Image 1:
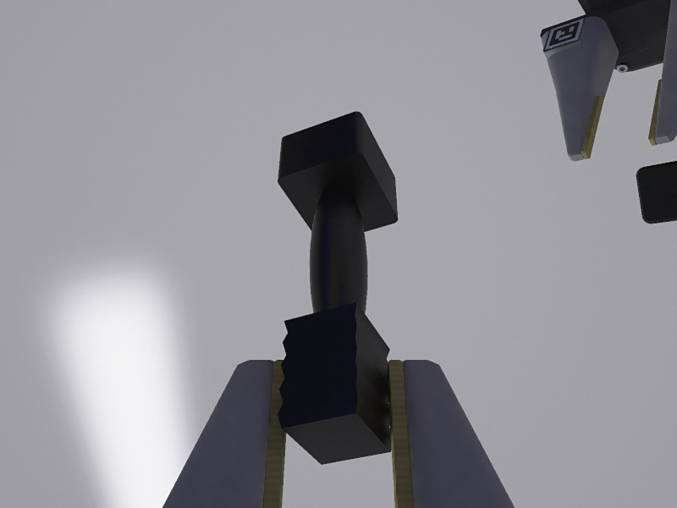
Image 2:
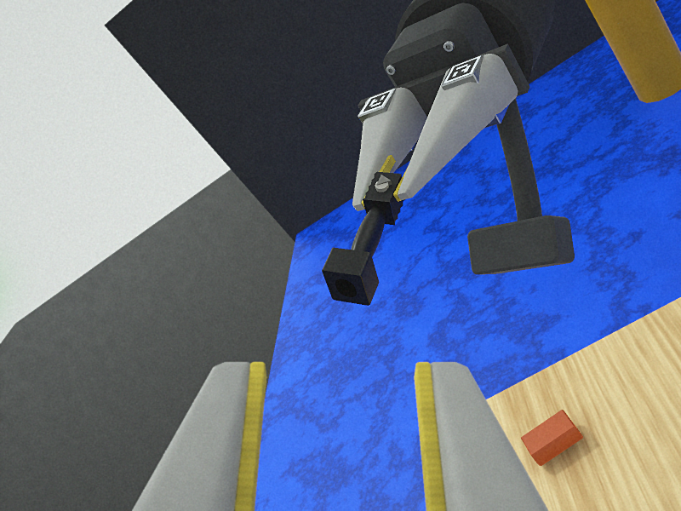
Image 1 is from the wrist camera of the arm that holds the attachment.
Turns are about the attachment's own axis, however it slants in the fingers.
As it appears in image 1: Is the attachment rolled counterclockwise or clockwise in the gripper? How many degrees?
counterclockwise, 24 degrees

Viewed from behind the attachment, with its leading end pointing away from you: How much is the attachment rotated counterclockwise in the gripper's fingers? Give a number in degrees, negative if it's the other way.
24
